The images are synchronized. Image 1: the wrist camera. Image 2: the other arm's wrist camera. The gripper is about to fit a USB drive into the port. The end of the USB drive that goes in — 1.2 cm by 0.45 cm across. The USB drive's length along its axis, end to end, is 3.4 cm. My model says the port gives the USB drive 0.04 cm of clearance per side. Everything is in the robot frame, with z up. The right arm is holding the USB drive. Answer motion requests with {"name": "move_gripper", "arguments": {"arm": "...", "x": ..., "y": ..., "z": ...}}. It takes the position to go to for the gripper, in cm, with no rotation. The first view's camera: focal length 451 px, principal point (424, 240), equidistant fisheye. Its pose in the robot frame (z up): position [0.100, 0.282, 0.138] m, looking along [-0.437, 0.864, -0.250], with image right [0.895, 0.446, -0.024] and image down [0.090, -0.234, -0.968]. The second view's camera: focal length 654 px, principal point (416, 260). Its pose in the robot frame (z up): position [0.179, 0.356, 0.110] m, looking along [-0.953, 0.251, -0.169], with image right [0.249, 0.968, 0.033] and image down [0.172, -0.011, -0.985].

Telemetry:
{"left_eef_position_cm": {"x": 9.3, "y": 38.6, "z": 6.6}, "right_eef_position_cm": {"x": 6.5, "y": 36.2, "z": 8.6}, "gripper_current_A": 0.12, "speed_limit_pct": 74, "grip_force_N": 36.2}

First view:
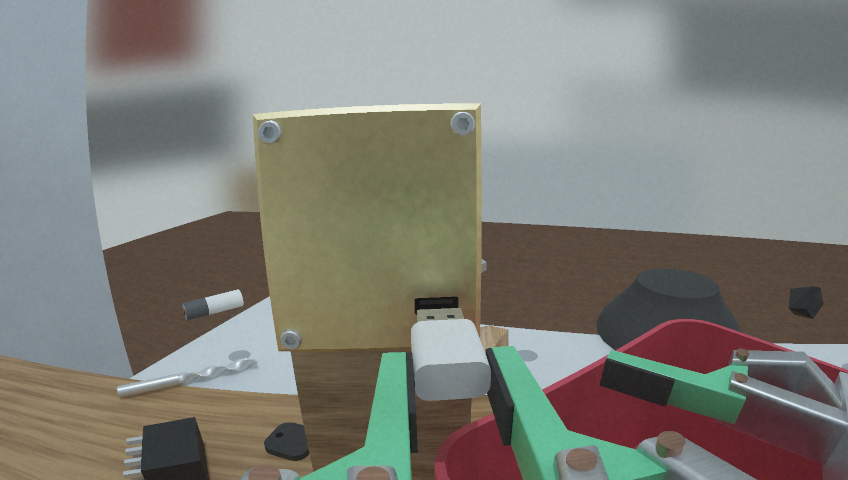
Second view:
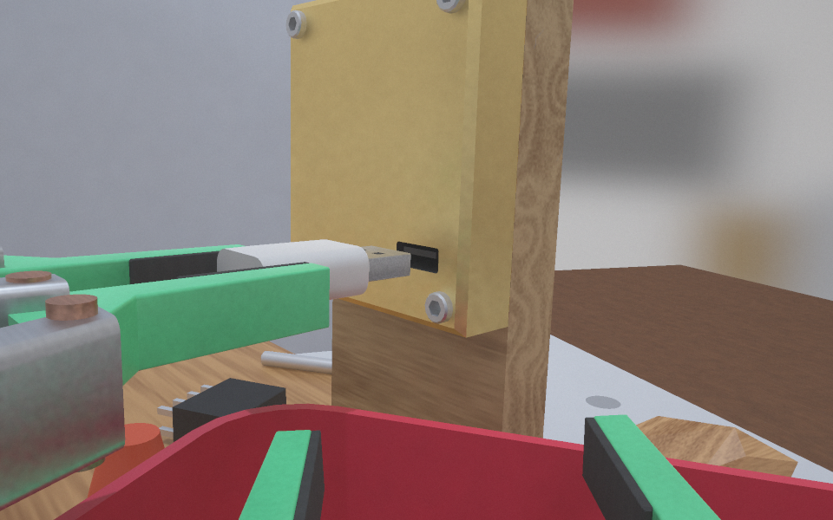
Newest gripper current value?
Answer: 0.12 A
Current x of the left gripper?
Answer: 9.3 cm
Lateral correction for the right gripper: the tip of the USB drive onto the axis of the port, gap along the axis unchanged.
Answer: {"name": "move_gripper", "arguments": {"arm": "right", "x": 6.5, "y": 36.2, "z": 8.6}}
